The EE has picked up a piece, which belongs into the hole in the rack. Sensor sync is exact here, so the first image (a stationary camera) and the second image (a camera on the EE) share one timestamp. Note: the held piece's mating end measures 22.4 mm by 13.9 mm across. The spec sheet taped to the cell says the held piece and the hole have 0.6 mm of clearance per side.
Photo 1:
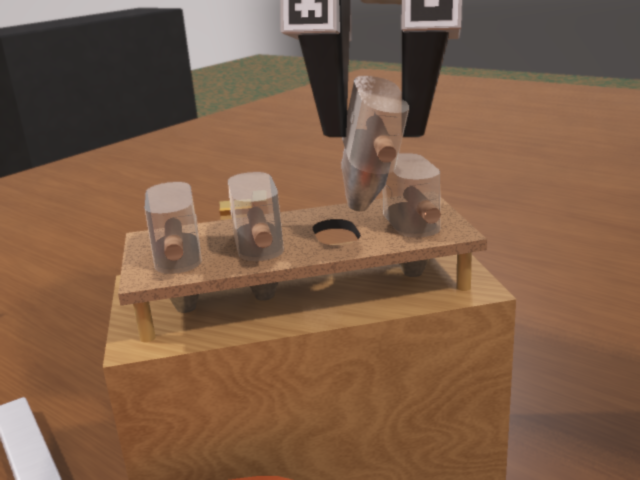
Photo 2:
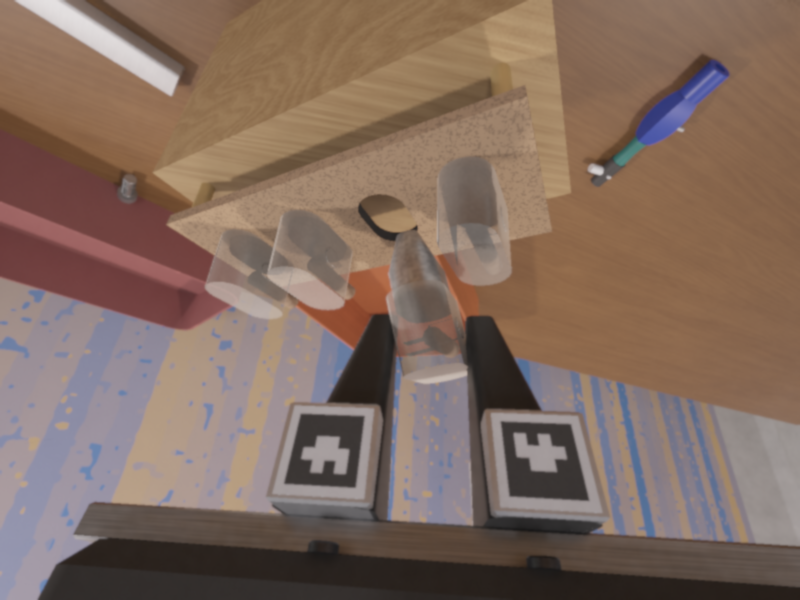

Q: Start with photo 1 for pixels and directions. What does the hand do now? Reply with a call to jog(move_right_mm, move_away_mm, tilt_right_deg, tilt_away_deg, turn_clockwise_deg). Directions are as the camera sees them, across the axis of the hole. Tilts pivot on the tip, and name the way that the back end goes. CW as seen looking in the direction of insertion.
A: jog(-7.7, -1.7, -13, 9, -5)
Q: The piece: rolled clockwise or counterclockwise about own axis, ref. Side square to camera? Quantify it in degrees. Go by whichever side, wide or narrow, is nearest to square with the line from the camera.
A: Counterclockwise, 15°
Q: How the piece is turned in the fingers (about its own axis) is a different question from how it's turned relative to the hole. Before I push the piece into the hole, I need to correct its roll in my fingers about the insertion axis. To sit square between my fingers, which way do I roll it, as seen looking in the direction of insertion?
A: Clockwise
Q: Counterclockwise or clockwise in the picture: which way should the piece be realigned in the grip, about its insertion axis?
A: clockwise
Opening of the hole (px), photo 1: (336, 231)
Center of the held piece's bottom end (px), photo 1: (356, 203)
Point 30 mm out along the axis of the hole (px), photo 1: (331, 148)
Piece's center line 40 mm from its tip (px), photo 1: (380, 94)
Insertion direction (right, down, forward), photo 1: [0.07, 0.91, 0.40]
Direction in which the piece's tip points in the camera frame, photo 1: [-0.16, 0.83, 0.54]
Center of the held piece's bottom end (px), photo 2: (409, 239)
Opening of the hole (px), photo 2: (388, 219)
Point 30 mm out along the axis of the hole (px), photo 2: (380, 305)
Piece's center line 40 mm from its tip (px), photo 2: (441, 372)
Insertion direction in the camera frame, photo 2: [0.07, -0.89, 0.45]
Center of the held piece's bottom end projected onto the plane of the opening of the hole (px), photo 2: (411, 214)
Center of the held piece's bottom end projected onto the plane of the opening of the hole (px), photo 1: (357, 228)
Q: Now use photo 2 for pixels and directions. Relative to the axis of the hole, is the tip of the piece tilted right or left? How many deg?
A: Left, 15°
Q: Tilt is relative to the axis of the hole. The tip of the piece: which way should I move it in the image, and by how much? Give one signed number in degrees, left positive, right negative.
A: -15°
